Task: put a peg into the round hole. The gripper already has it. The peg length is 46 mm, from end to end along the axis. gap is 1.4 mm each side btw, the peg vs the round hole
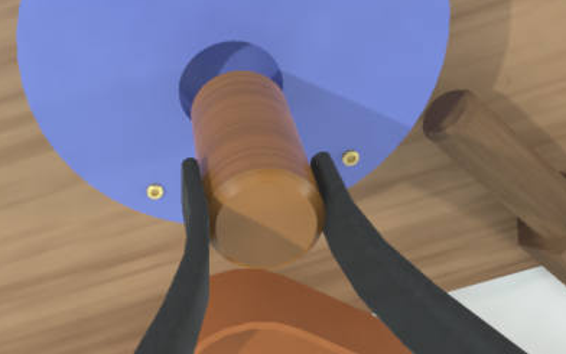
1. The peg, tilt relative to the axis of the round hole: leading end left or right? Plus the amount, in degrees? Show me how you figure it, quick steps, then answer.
Leading end at (238, 110)
30 mm back along its center line: (254, 179)
If it were straight, that would be at (261, 179)
The difference has a component of 6.3 px left
At about 4.89 px/mm, that's 6.3 / 4.89 = 1.3 mm
Its tail end leans asin(1.3 / 30) = 2° that way, so its leading end points right
=> 2° right
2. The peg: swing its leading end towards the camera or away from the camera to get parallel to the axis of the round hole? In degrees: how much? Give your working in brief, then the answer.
Leading end at (238, 110)
30 mm back along its center line: (254, 179)
If it were straight, that would be at (261, 179)
The difference has a component of 2.2 px towards the camera
At about 4.1 px/mm, that's 2.2 / 4.1 = 0.5 mm
Its tail end leans asin(0.5 / 30) = 1° that way, so its leading end points away from the camera
=> 1° towards
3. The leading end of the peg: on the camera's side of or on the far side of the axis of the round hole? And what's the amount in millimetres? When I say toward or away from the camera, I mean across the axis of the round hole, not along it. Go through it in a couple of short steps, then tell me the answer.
Leading end at (238, 110), round hole at (230, 88)
Gap along the axis ≈ 6.3 mm
Pushed straight in, it lands at (234, 97)
Its miss has a component of 9.6 px away from the camera
Scale that way ≈ 3.59 px/mm
Offset = 9.6 / 3.59 = 2.7 mm
=> 2.7 mm to the far side
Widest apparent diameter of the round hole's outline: 105 px
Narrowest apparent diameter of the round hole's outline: 92 px
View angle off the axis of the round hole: 28°
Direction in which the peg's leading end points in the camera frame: [0.01, -0.39, 0.92]
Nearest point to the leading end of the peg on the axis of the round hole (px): (234, 100)
